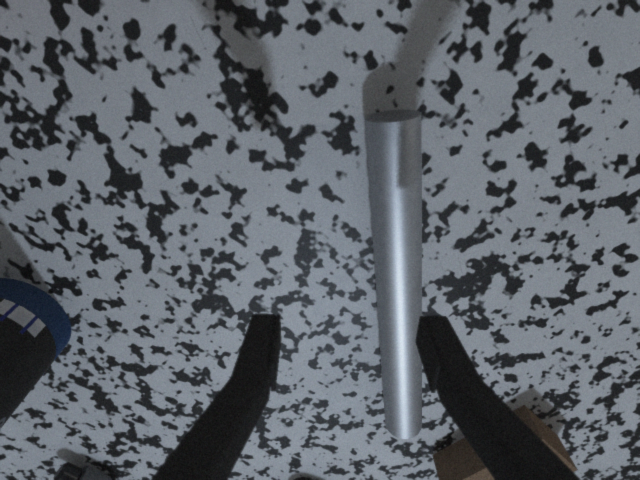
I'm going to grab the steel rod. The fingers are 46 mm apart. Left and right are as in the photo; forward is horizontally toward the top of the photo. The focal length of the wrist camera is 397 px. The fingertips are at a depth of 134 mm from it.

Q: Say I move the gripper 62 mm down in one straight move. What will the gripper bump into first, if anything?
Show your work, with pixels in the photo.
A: Path of the gripper's tip: (349, 328) to (340, 240)
Height above the table: 70 mm to 7 mm
After 47 mm, a finger hits the steel rod at (401, 247).
Answer: The steel rod
